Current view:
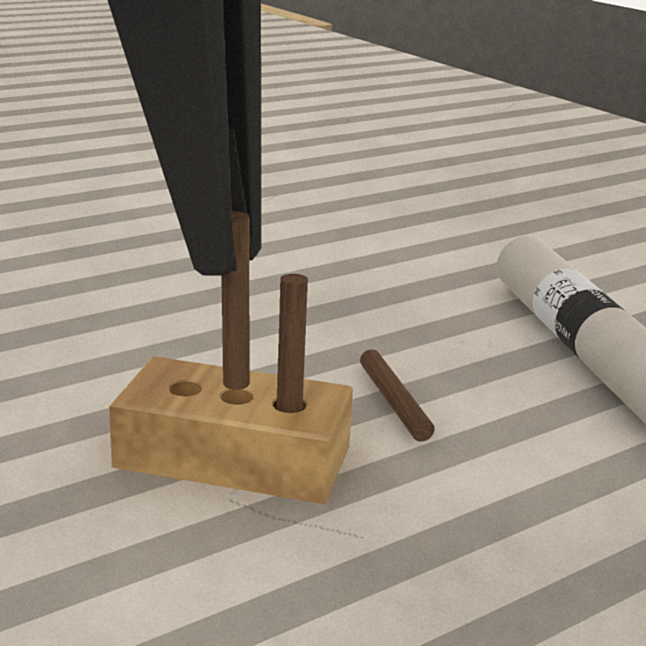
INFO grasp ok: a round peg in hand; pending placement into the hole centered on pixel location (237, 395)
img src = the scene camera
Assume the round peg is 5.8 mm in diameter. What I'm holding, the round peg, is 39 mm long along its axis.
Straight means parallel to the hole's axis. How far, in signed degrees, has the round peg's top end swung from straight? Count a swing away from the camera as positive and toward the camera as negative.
-3°

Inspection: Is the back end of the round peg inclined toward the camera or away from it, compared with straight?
The back end is inclined 3° toward the camera.

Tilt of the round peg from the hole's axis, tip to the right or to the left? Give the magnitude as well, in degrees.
right, 1 degree

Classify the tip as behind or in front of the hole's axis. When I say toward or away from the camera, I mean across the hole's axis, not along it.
in front

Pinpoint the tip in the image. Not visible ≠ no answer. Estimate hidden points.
(236, 382)

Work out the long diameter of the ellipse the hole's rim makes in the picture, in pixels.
33 px

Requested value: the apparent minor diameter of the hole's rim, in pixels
16 px

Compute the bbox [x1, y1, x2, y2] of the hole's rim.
[220, 388, 253, 403]

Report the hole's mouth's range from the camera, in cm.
24.0 cm

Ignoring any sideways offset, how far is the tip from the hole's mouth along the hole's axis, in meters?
0.006 m

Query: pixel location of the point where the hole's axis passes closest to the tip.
(237, 373)

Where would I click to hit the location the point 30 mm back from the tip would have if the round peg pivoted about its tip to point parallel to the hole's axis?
(237, 253)

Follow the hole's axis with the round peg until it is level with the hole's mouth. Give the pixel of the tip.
(236, 405)

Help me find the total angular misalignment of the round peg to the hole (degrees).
3 degrees
